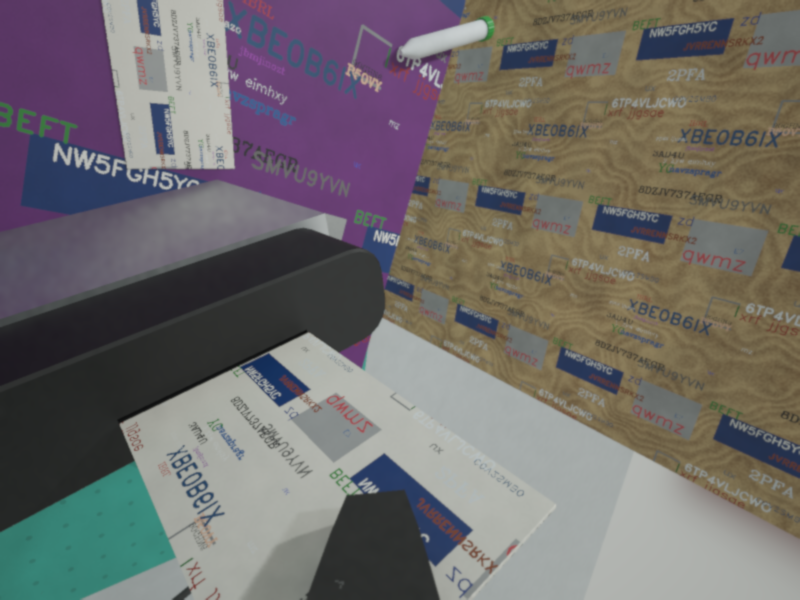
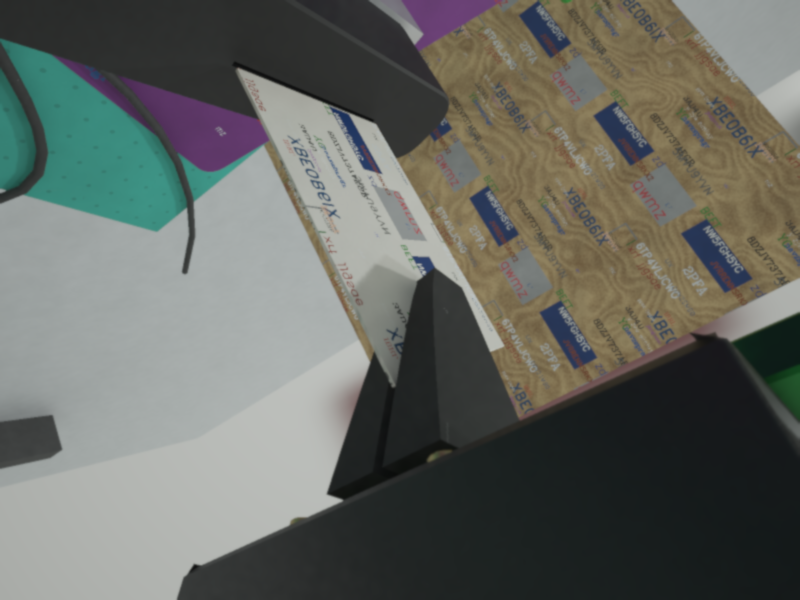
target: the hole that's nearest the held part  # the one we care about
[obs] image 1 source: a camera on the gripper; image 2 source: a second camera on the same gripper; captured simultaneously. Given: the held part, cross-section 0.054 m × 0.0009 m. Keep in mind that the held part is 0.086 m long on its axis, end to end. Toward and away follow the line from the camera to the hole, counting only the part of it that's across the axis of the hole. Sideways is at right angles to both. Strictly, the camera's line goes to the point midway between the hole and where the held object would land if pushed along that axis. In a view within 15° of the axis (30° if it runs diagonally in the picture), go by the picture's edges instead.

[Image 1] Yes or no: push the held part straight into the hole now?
Yes. It's lined up and straight, so slide it straight in.

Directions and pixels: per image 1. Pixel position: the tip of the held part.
[225, 373]

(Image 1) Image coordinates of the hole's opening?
[223, 371]

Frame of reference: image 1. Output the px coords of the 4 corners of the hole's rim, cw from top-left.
[120, 417], [304, 330], [305, 334], [123, 422]

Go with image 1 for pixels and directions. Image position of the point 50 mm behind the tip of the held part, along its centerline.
[319, 478]

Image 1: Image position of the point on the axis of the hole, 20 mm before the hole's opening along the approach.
[253, 404]

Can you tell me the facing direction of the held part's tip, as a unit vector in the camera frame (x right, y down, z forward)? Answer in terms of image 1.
[-0.65, -0.31, 0.70]

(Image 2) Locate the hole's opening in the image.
[314, 97]

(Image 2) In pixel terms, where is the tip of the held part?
[317, 101]

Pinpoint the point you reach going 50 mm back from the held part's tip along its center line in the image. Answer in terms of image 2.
[393, 241]

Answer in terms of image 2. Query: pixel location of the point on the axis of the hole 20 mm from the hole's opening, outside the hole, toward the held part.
[343, 149]

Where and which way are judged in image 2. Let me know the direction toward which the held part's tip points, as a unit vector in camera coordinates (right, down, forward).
[-0.45, -0.86, 0.25]

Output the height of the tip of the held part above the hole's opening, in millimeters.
2 mm

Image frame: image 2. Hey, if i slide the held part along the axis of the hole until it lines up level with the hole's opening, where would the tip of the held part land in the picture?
[314, 97]

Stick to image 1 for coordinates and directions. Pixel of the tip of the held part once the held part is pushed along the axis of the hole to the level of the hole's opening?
[223, 371]
